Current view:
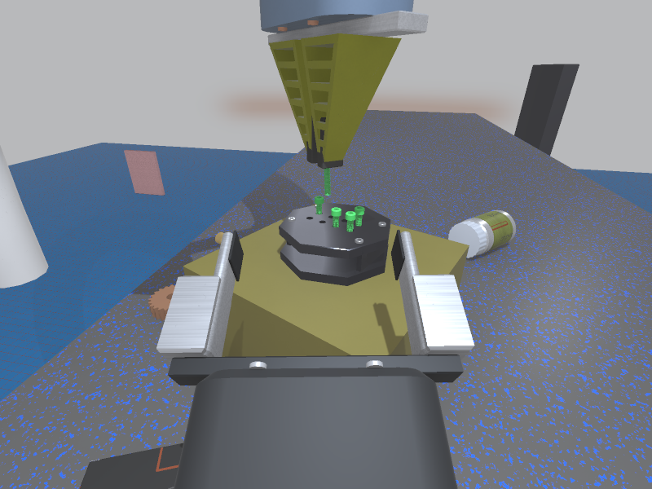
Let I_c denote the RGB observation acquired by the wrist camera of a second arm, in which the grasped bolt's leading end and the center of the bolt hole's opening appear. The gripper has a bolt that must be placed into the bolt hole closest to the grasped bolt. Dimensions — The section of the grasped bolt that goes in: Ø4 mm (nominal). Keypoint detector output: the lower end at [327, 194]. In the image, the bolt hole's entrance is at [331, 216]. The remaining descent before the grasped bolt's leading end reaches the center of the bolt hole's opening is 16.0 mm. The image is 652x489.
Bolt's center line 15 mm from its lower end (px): [327, 170]
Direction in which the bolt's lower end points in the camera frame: [0.03, 0.90, 0.44]
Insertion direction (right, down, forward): [-0.01, 0.88, 0.47]
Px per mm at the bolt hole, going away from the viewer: 0.6
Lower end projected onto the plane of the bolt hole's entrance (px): [327, 217]
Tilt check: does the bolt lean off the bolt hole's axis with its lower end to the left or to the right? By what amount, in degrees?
Right, 2 degrees
